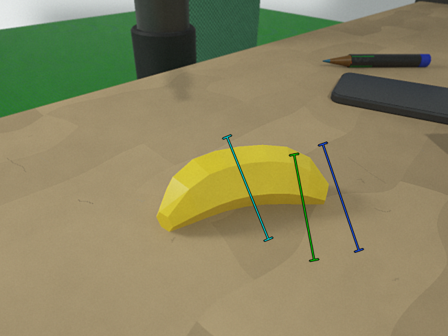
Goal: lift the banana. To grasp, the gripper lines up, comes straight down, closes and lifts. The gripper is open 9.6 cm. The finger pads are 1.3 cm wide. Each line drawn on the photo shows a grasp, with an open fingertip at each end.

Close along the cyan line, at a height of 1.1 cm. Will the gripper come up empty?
No
